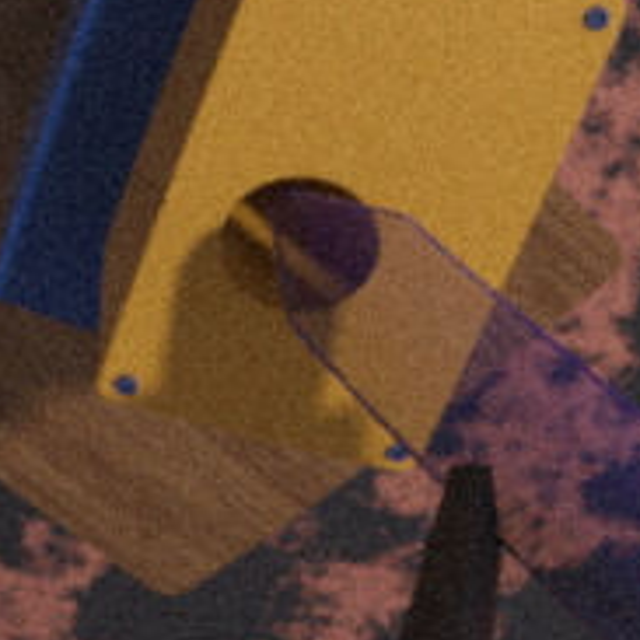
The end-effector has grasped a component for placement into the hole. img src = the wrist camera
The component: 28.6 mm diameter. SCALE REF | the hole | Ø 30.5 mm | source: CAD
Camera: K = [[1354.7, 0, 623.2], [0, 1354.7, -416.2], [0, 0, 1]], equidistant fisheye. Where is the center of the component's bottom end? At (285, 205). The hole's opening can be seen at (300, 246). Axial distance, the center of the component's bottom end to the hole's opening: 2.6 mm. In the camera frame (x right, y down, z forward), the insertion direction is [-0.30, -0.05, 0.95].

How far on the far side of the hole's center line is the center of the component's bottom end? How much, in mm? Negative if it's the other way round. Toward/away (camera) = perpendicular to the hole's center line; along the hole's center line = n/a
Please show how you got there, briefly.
Tip at (285, 205), hole at (300, 246)
Gap along the axis ≈ 2.6 mm
Pushed straight in, it lands at (284, 198)
Its miss has a component of 49.4 px to the near side
Scale that way ≈ 4.58 px/mm
Offset = 49.4 / 4.58 = 10.8 mm
=> -10.8

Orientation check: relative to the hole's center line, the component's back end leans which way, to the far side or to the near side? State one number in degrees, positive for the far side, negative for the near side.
9

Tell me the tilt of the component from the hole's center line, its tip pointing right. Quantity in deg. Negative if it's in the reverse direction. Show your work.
Tip at (285, 205)
50 mm back along its center line: (440, 359)
If it were straight, that would be at (313, 357)
The difference has a component of 125.4 px right
At about 6.5 px/mm, that's 125.4 / 6.5 = 19.3 mm
Its back end leans asin(19.3 / 50) = 23° that way, so its tip points left
=> -23
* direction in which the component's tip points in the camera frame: [-0.65, -0.16, 0.74]
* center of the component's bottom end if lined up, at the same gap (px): (301, 253)
